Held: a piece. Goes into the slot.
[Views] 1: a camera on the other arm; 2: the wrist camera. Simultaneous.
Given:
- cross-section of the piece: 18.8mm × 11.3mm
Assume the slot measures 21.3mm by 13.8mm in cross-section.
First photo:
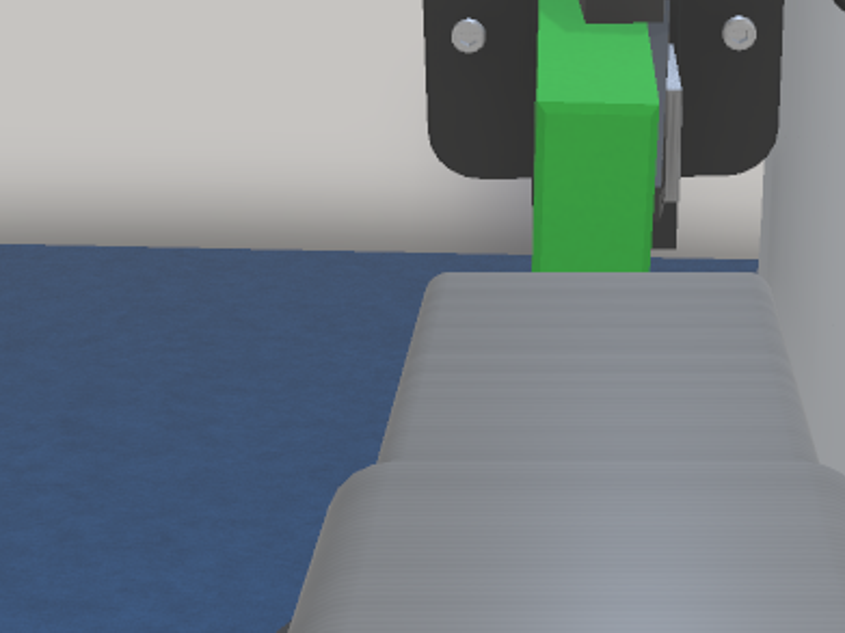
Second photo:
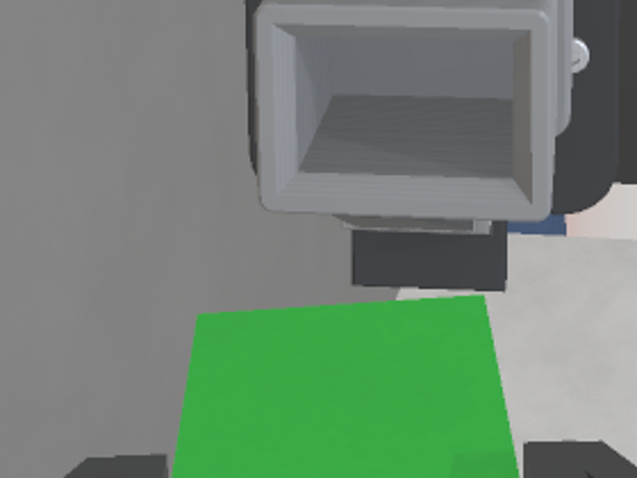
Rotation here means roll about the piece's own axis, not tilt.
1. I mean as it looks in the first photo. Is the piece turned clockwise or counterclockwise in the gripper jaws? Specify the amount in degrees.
2.3° clockwise
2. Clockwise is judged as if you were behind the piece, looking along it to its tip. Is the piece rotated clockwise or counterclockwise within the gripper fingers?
counterclockwise
